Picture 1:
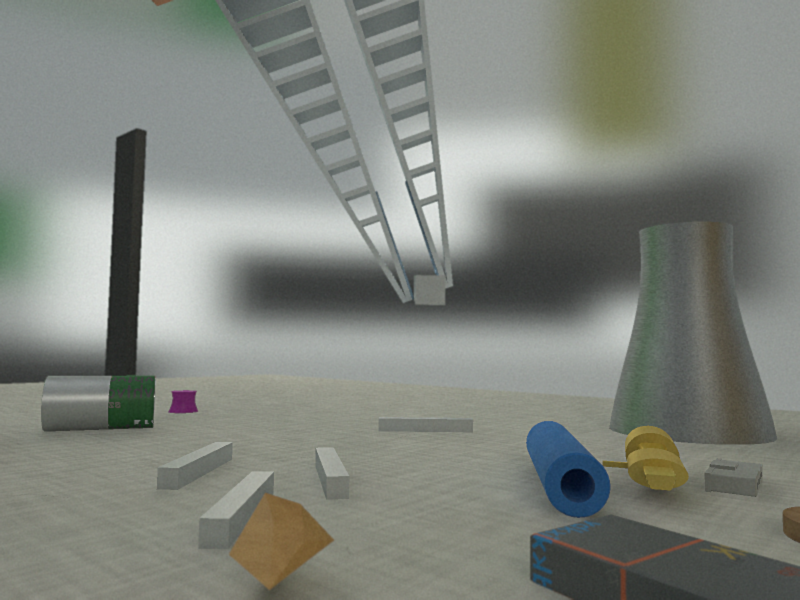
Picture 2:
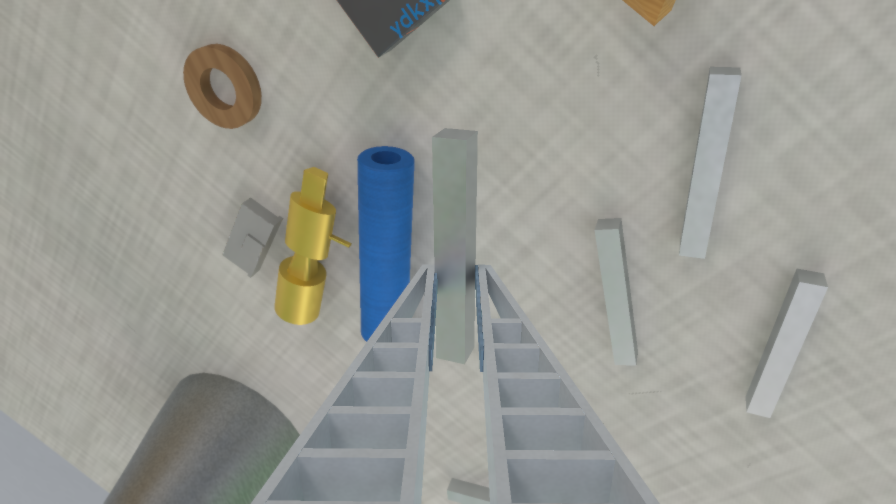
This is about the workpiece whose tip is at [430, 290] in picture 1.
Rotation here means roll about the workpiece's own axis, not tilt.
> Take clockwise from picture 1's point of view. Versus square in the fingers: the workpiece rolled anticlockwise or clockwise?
Clockwise

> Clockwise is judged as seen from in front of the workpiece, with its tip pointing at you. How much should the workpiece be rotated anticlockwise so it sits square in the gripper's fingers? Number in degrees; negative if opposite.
20

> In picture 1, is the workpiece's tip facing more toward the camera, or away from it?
Toward

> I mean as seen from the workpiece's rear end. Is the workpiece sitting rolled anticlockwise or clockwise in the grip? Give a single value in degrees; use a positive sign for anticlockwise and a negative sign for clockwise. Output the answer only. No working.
20
